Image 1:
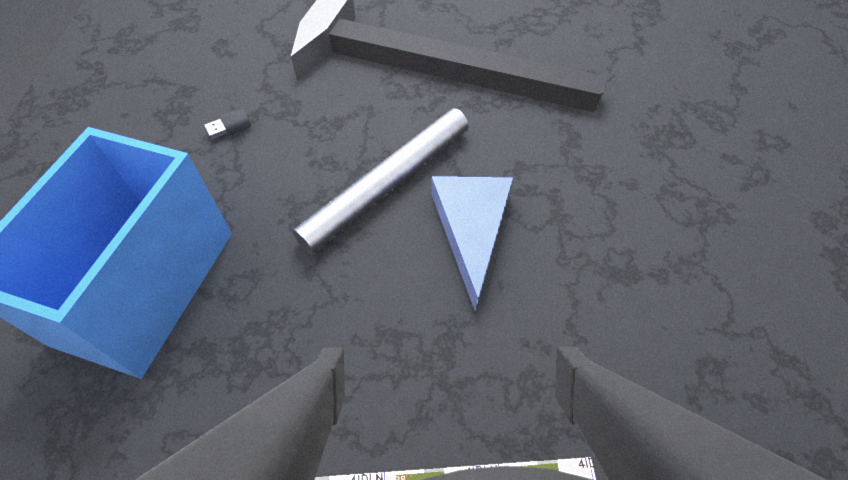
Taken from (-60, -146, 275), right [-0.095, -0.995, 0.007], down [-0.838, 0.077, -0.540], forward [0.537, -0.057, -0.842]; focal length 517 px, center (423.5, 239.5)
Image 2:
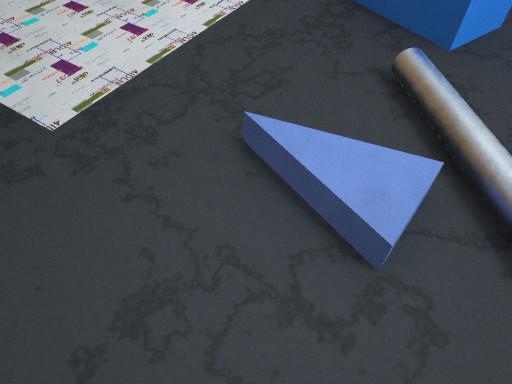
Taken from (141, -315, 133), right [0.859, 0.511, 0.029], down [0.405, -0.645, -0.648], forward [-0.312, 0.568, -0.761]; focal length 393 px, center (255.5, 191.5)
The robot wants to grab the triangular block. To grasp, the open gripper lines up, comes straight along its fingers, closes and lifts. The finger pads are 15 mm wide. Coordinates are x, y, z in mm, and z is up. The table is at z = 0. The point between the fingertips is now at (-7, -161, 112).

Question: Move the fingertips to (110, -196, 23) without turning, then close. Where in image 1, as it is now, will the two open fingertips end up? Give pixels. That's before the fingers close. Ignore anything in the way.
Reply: (418, 222) and (533, 222)

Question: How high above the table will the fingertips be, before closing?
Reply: 23 mm

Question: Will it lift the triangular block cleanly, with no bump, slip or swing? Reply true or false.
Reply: false

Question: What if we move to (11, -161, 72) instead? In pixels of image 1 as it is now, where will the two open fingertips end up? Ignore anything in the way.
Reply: (356, 361) and (523, 360)

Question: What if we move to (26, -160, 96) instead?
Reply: (346, 301) and (524, 300)

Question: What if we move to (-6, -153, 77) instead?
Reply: (333, 400) and (512, 399)
